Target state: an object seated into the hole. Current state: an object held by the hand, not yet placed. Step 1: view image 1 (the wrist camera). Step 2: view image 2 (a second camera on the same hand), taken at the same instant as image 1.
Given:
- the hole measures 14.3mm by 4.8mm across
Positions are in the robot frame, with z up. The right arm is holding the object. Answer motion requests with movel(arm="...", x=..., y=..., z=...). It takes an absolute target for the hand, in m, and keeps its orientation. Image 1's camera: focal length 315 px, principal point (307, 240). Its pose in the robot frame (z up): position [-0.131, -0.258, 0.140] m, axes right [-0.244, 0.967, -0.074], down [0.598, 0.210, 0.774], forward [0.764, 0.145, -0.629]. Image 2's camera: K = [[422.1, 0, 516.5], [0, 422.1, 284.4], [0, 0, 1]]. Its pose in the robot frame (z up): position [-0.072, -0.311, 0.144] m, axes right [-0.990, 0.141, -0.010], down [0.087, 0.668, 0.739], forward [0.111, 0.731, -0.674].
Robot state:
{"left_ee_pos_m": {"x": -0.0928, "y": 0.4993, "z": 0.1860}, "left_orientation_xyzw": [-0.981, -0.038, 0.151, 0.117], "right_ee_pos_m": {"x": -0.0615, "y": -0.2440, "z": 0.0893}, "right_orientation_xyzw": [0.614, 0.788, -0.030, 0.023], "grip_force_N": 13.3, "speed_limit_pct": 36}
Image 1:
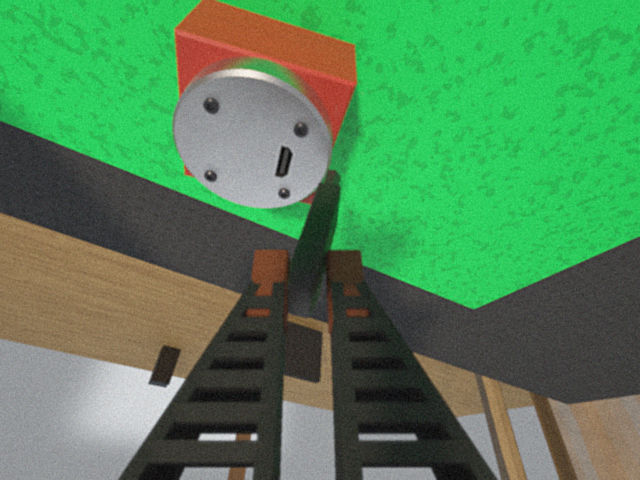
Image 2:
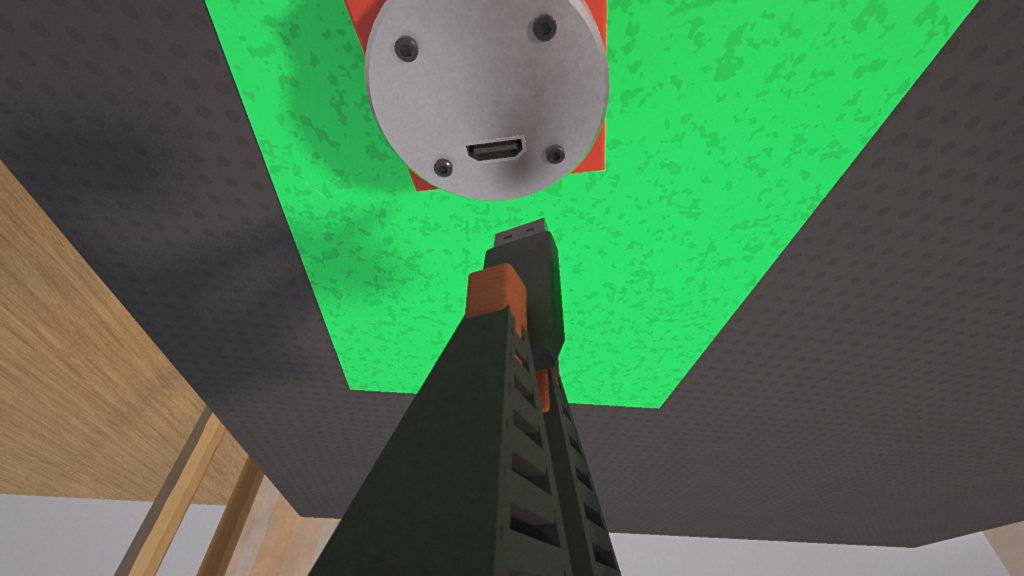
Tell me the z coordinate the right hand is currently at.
0.0893

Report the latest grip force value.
13.3 N

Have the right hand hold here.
movel(arm="right", x=-0.0615, y=-0.2440, z=0.0893)

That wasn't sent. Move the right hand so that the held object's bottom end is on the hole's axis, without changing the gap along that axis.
movel(arm="right", x=-0.0567, y=-0.2619, z=0.0893)
